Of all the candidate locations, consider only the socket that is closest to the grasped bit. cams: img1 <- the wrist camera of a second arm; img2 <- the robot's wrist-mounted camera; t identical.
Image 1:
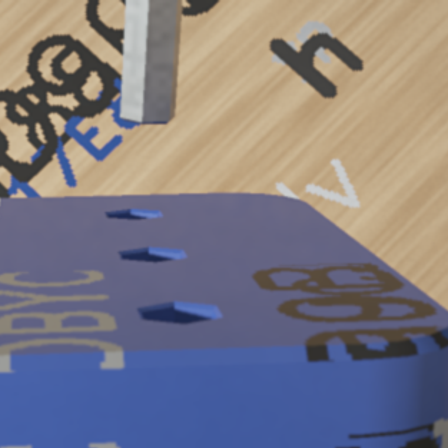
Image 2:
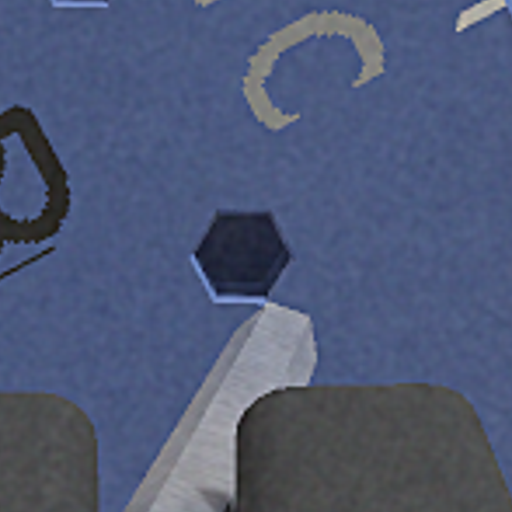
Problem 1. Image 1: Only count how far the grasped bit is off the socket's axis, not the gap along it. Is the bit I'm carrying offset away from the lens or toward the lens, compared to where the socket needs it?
It's offset away from the lens.
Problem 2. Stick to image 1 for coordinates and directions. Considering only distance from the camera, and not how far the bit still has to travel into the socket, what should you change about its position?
Move it closer to the camera
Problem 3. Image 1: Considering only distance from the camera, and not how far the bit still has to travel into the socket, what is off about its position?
It is too far from the camera
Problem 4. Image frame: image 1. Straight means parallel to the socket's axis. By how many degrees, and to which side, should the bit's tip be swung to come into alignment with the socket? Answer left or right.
4 degrees, right
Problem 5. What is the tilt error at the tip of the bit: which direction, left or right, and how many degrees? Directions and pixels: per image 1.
Left, 4°
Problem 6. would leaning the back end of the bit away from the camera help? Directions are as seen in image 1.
yes
